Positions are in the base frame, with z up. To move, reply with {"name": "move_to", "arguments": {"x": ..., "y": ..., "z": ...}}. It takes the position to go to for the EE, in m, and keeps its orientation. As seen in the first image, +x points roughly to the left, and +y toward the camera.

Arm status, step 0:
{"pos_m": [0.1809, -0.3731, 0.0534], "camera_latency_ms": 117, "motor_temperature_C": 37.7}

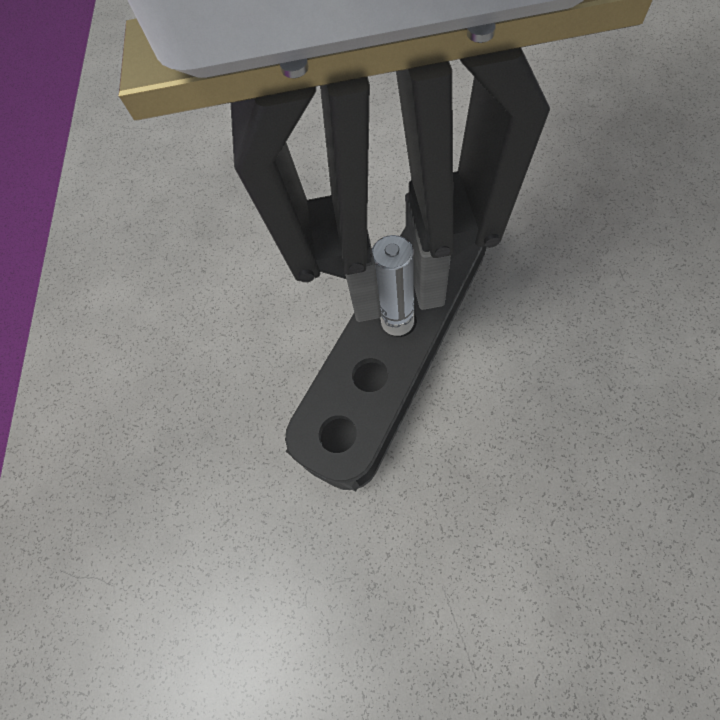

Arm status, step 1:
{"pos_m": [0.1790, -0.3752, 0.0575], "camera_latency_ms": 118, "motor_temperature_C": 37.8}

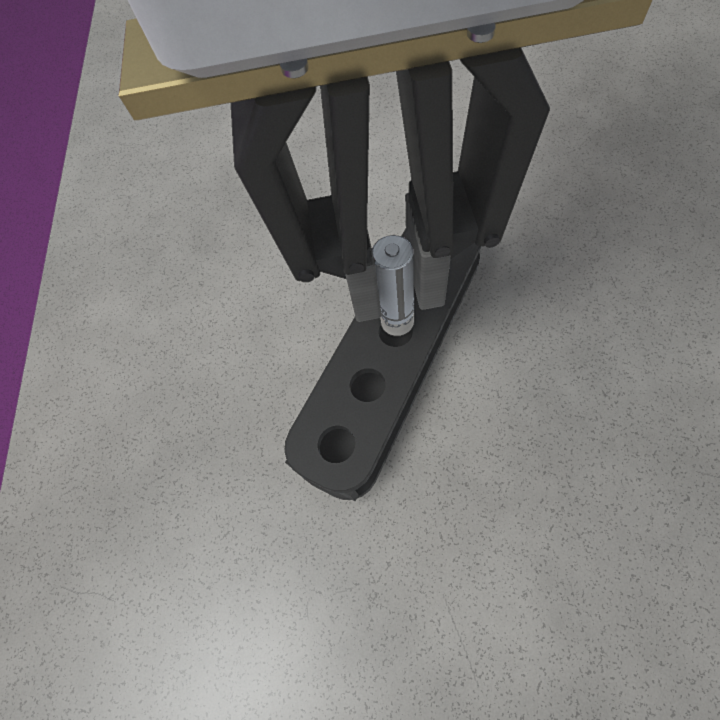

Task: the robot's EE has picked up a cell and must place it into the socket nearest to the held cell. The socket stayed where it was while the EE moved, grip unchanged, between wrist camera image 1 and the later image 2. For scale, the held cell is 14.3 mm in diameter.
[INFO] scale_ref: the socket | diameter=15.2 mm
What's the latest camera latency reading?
118 ms
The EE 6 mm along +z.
{"name": "move_to", "arguments": {"x": 0.1790, "y": -0.3752, "z": 0.0635}}
